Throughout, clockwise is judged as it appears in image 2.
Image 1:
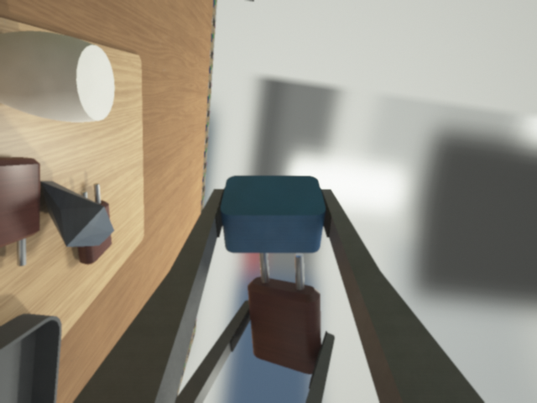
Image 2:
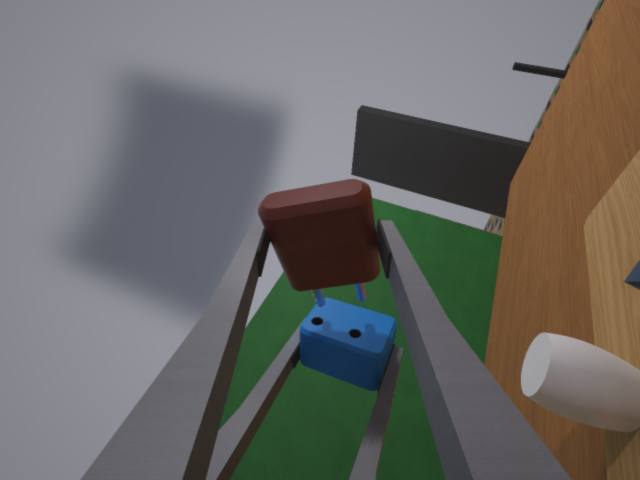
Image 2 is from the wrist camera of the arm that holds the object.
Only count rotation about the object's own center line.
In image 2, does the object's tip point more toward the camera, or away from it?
away
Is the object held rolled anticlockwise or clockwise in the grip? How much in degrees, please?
2 degrees anticlockwise
